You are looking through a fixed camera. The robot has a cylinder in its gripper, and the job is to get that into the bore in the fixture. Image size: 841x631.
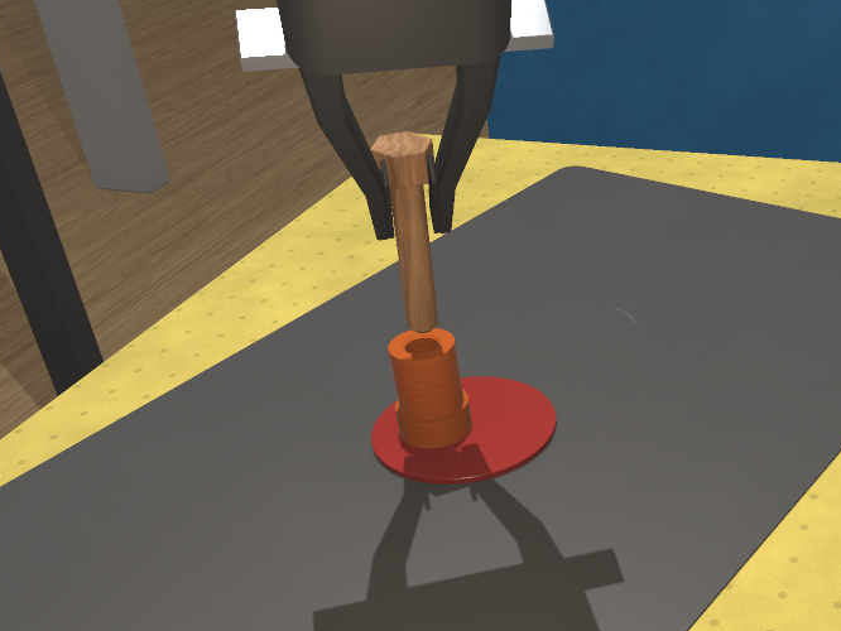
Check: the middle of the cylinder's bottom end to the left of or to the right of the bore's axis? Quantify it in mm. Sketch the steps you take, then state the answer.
Tip at [423, 327], bore at [421, 343]
Gap along the axis ≈ 8.6 mm
Pushed straight in, it lands at [426, 345]
Its miss has a component of 4.5 px to the right
Scale that way ≈ 2.4 px/mm
Offset = 4.5 / 2.4 = 1.9 mm
Final answer: 1.9 mm right
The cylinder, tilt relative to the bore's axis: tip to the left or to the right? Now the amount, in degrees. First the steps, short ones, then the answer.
Tip at [423, 327]
50 mm back along its center line: [410, 218]
If it were straight, that would be at [403, 215]
The difference has a component of 5.8 px to the right
At about 2.59 px/mm, that's 5.8 / 2.59 = 2.2 mm
Its upper end leans asin(2.2 / 50) = 3° that way, so its tip points to the left
Final answer: 3° left
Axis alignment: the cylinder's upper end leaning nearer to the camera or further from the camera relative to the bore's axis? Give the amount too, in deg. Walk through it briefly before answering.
Tip at [423, 327]
50 mm back along its center line: [410, 218]
If it were straight, that would be at [403, 215]
The difference has a component of 3.4 px nearer to the camera
At about 1.0 px/mm, that's 3.4 / 1.0 = 3.4 mm
Its upper end leans asin(3.4 / 50) = 4° that way, so its tip points further from the camera
Final answer: 4° nearer
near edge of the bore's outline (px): [422, 351]
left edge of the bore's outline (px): [404, 346]
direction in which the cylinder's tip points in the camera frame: [-0.01, 0.80, 0.61]
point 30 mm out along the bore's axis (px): [410, 279]
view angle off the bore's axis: 61°
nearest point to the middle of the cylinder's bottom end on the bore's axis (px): [418, 326]
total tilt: 5°
